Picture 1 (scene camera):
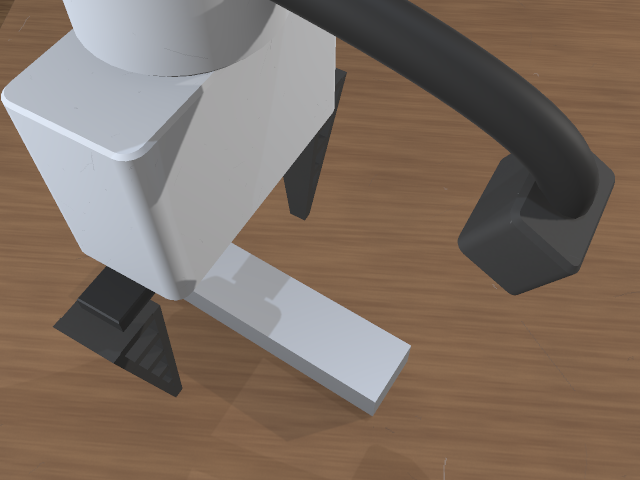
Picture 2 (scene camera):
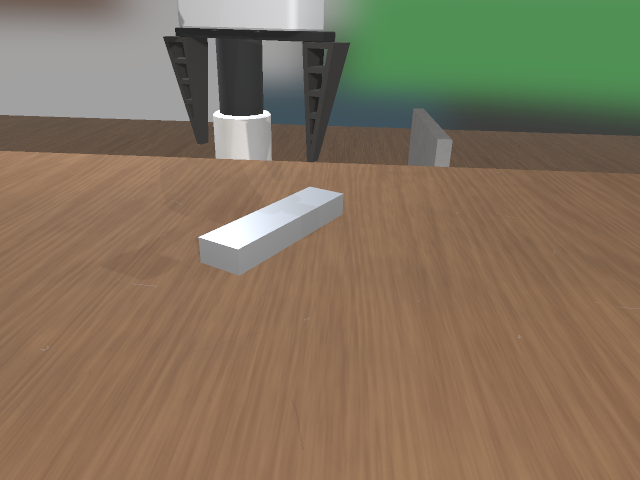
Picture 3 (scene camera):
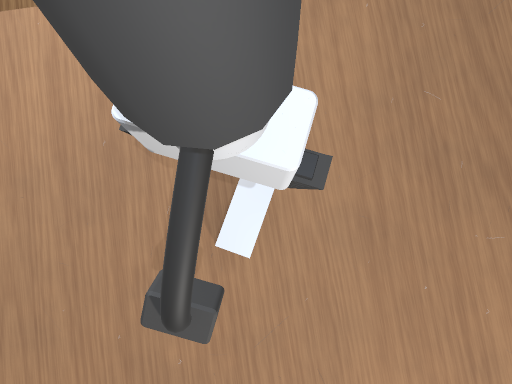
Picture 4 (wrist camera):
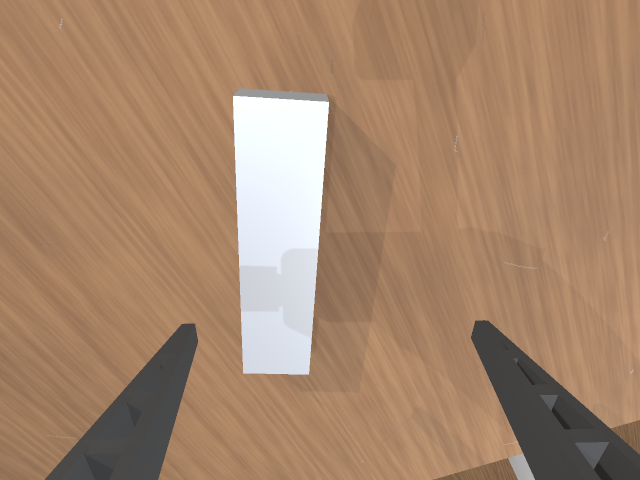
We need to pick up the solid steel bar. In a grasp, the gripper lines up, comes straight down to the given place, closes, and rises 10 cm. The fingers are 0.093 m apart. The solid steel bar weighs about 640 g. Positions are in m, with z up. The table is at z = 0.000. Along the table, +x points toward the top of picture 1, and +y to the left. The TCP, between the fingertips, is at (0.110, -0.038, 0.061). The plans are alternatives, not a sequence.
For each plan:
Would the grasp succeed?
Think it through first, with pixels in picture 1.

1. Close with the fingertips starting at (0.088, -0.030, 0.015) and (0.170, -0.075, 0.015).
Open fingertips: (229, 385) and (324, 238)
Their height above the table: 0.015 m
Way in: clear.
The fingers overlap it by 0.003 m from their tips.
Width at the pads: 0.033 m
Once gripped, the pads press on it about 5° from head-on.
Weight: about 640 g
Center of mass: (276, 312), 0.002 m horizontally from the middle of where it's gripped
The pads can hold that.
Answer: Yes

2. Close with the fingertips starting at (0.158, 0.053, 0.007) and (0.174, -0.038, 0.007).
Open fingertips: (83, 265) and (257, 240)
Their height above the table: 0.007 m
Way in: clear.
The fingers overlap it by 0.012 m from their tips.
They meet a corner or a slope.
That's too steep for friction to hold.
Answer: No

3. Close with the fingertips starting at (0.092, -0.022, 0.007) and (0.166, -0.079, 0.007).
Open fingertips: (214, 383) and (332, 253)
Their height above the table: 0.007 m
Way in: clear.
The fingers overlap it by 0.012 m from their tips.
Width at the pads: 0.034 m
Once gripped, the pads press on it about 5° from head-on.
Weight: about 640 g
Center of mass: (276, 312), 0.000 m horizontally from the middle of where it's gripped
The pads can hold that.
Answer: Yes

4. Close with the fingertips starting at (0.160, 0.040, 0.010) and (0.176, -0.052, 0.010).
Open fingertips: (107, 258) and (282, 234)
Their height above the table: 0.010 m
Way in: clear.
The fingers overlap it by 0.008 m from their tips.
They meet a corner or a slope.
That's too steep for friction to hold.
Answer: No

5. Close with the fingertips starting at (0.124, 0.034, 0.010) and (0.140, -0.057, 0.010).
Open fingertips: (106, 320) and (290, 292)
Their height above the table: 0.010 m
Way in: a finger hits the solid steel bar at (291, 291).
Answer: No

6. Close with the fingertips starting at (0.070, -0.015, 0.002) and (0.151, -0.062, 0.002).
Open fingertips: (197, 432) and (300, 282)
Their height above the table: 0.002 m
Way in: clear.
The fingers overlap it by 0.016 m from their tips.
Width at the pads: 0.033 m
Once gripped, the pads press on it head-on.
Weight: about 640 g
Center of mass: (276, 312), 0.001 m horizontally from the middle of where it's gripped
The pads can hold that.
Answer: Yes

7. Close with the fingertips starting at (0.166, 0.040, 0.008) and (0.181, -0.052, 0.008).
Open fingertips: (110, 251) and (283, 227)
Their height above the table: 0.008 m
Way in: clear.
The fingers overlap it by 0.010 m from their tips.
They meet a corner or a slope.
That's too steep for friction to hold.
Answer: No

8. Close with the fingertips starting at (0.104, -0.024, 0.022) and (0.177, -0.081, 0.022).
Open fingertips: (216, 348) and (336, 219)
Their height above the table: 0.022 m
Way in: clear.
Between the pads: nothing. They close 0.004 m short of it.
Answer: No
